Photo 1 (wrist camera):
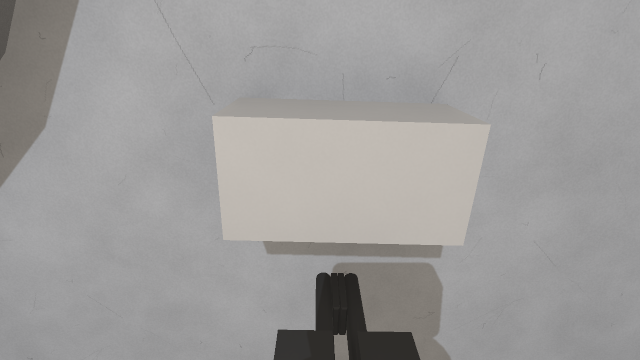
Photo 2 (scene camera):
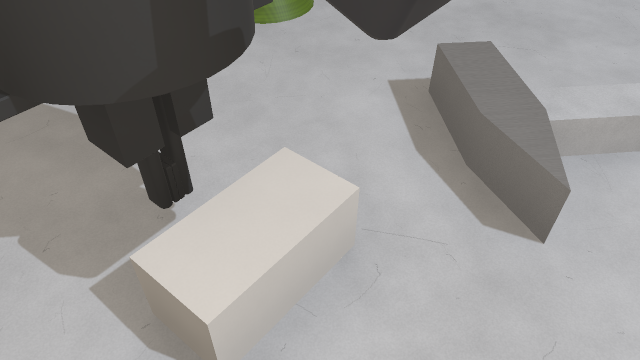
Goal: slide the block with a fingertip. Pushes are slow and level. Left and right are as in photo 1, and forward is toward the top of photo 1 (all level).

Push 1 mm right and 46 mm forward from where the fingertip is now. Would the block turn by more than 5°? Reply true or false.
false
